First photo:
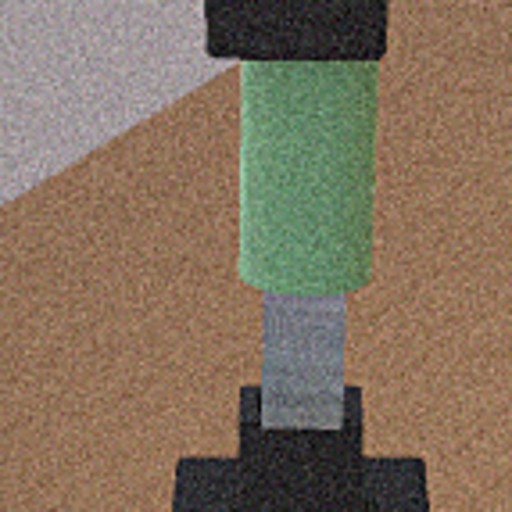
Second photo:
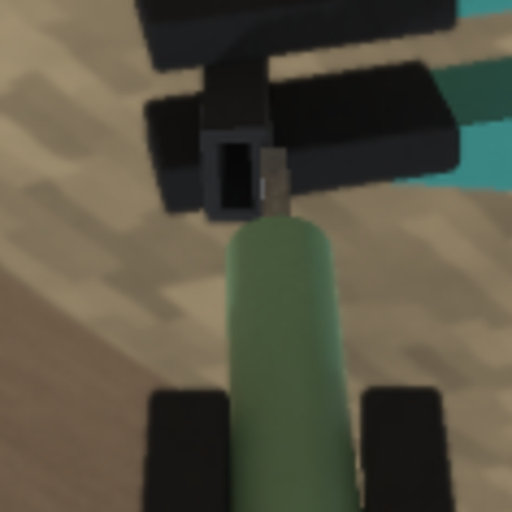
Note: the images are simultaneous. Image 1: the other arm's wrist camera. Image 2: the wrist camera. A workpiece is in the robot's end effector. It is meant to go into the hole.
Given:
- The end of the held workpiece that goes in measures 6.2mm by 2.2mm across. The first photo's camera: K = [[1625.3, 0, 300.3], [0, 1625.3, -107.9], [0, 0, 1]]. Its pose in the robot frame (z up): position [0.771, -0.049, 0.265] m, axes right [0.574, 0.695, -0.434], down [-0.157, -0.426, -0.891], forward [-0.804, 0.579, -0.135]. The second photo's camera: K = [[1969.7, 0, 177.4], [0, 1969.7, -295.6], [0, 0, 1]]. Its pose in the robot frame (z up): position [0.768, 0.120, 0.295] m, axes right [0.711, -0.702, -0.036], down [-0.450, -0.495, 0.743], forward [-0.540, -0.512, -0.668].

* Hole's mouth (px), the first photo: [300, 403]
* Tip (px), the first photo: [301, 420]
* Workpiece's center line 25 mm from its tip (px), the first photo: [309, 116]
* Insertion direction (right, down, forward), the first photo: [0.00, 0.98, 0.18]
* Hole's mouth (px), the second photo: [235, 176]
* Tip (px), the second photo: [273, 176]
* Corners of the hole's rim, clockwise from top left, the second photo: [218, 144], [249, 143], [253, 208], [222, 209]
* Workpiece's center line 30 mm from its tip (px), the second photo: [289, 417]
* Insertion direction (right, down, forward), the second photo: [0.04, -0.38, 0.92]
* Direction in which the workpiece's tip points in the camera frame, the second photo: [0.01, -0.36, 0.93]
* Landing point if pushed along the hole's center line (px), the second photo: [273, 174]
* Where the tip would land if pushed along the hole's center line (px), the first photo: [301, 423]
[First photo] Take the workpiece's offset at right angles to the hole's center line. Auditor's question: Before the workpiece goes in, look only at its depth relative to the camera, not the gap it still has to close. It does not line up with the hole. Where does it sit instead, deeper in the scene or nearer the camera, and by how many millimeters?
Nearer the camera, 3.3 mm
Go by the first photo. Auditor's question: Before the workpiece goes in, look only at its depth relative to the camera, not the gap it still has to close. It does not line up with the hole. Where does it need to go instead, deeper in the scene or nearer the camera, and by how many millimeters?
Deeper in the scene, 3.3 mm
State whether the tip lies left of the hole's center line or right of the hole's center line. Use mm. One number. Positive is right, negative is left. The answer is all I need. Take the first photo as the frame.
0.1
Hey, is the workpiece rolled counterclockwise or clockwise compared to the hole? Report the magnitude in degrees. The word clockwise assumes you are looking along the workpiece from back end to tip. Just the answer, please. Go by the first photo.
Clockwise, 1°
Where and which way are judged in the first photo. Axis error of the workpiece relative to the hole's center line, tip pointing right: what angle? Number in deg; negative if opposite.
-1
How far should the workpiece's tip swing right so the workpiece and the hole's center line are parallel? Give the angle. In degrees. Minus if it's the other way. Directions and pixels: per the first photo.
1
